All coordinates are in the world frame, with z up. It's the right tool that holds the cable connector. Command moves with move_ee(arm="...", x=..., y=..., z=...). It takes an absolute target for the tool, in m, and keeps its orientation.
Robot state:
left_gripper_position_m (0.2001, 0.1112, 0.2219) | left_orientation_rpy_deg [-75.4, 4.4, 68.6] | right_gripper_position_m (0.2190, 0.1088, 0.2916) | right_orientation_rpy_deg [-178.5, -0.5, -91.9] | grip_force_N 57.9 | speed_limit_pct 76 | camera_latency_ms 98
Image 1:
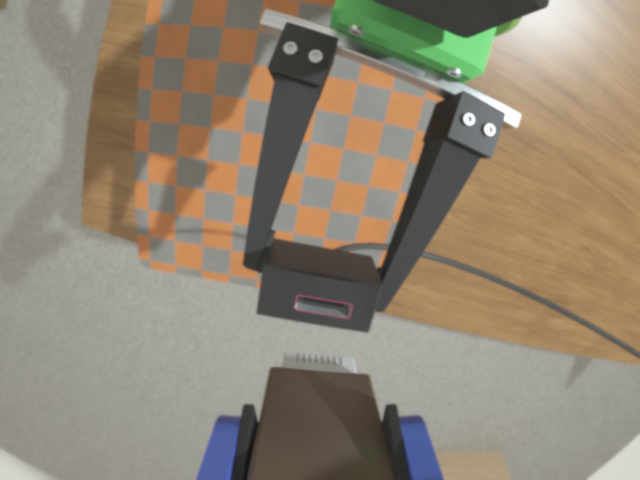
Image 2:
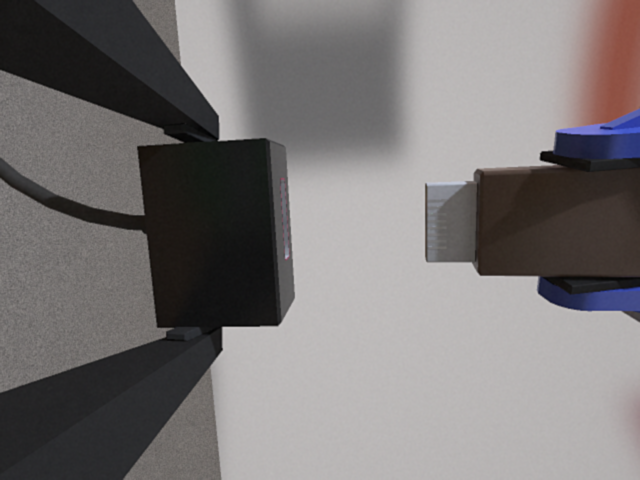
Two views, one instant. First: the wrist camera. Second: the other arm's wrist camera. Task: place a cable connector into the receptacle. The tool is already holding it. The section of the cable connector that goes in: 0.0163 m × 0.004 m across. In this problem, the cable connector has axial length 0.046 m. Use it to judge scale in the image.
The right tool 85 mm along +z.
move_ee(arm="right", x=0.2190, y=0.1088, z=0.3766)
